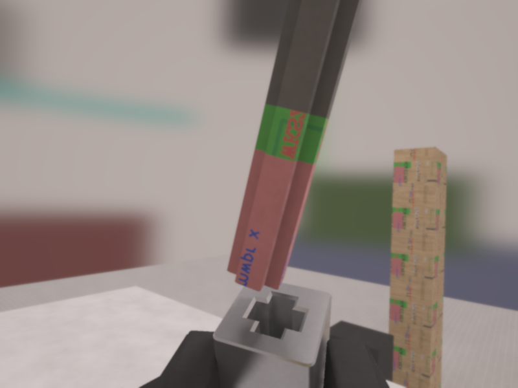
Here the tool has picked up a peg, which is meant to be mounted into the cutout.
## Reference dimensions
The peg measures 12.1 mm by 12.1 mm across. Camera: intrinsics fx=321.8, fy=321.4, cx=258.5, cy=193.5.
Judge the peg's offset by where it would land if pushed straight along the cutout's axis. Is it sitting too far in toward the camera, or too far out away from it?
Too far out away from it
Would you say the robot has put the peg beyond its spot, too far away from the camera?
Yes
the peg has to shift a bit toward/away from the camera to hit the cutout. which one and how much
toward, 3 mm
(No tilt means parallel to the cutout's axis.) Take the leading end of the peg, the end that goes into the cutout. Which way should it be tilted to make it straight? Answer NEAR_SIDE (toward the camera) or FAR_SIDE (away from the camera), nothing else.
FAR_SIDE
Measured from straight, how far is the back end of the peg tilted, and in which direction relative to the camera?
8°, away from the camera
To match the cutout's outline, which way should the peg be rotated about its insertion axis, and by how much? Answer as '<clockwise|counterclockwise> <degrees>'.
clockwise 3
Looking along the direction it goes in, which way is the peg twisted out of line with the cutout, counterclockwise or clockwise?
It's twisted 3° counterclockwise out of line.
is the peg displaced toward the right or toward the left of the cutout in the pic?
toward the left
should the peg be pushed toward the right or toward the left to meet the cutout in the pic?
toward the right
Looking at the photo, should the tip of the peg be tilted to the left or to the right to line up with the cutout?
To the right.
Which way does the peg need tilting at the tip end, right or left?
Right
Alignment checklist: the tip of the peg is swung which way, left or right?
left
